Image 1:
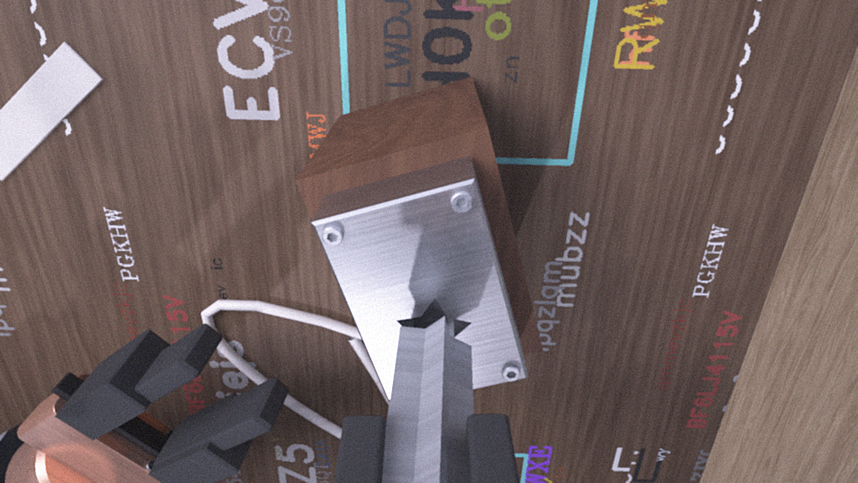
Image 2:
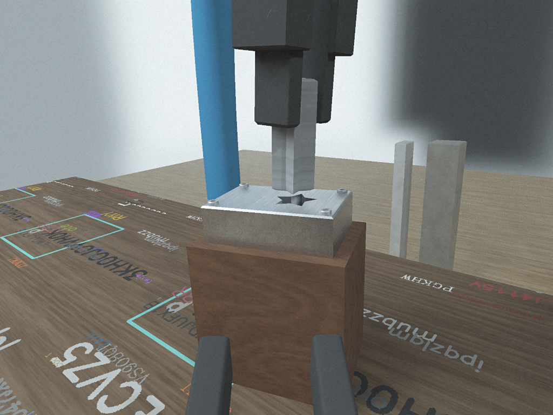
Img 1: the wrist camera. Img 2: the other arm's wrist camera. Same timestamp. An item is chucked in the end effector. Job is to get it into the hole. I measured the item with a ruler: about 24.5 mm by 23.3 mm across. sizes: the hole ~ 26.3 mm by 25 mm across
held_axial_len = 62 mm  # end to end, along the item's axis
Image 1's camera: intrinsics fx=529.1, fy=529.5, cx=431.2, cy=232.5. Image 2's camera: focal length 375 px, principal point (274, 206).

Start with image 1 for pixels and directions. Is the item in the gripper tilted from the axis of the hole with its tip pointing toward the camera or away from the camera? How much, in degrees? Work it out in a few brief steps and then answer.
Tip at (432, 342)
30 mm back along its center line: (428, 414)
If it were straight, that would be at (431, 409)
The difference has a component of 6.0 px away from the camera
At about 2.65 px/mm, that's 6.0 / 2.65 = 2.3 mm
Its rear end leans asin(2.3 / 30) = 4° that way, so its tip points toward the camera
So: toward, 4°
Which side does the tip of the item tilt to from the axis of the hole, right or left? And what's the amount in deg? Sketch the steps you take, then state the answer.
Tip at (432, 342)
30 mm back along its center line: (428, 414)
If it were straight, that would be at (431, 409)
The difference has a component of 3.3 px left
At about 3.54 px/mm, that's 3.3 / 3.54 = 0.9 mm
Its rear end leans asin(0.9 / 30) = 2° that way, so its tip points right
So: right, 2°
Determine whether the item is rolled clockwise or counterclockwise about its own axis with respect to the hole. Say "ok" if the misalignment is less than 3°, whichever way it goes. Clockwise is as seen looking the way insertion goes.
clockwise
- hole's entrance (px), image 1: (433, 331)
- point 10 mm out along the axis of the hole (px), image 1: (433, 350)
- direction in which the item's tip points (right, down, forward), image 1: [0.04, -0.51, 0.86]
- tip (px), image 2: (292, 188)
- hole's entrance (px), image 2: (294, 199)
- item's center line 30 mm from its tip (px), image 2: (293, 138)
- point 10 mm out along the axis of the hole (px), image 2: (294, 183)
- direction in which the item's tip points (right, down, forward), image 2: [0.00, 0.93, 0.37]
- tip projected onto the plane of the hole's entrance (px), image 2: (293, 199)
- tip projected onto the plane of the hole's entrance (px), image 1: (432, 329)
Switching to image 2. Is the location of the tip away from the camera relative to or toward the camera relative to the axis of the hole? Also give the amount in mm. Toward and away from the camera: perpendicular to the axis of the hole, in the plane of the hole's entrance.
away, 0.3 mm
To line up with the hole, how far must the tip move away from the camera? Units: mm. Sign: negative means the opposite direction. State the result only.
-0.3
